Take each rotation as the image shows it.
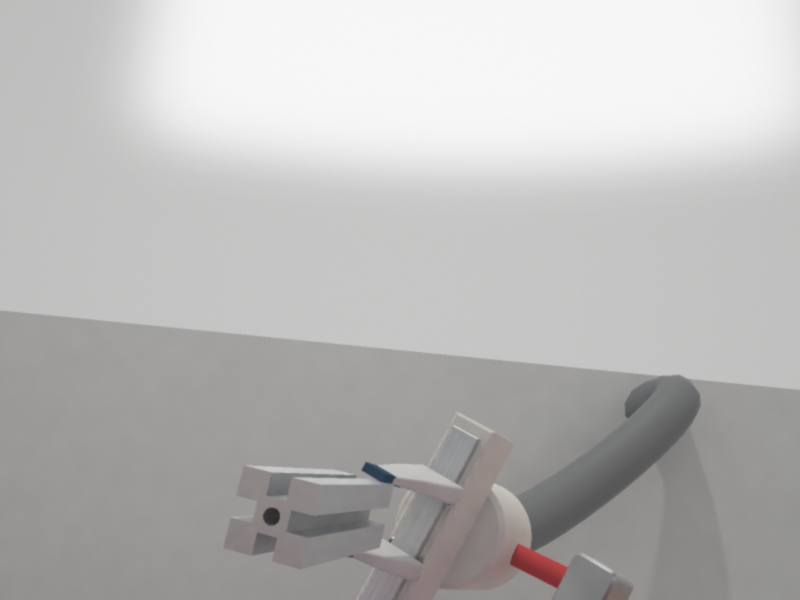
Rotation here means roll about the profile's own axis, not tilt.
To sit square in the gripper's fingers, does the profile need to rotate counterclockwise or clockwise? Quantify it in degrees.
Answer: Clockwise, 16°

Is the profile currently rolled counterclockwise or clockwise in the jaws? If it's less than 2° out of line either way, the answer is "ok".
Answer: Counterclockwise
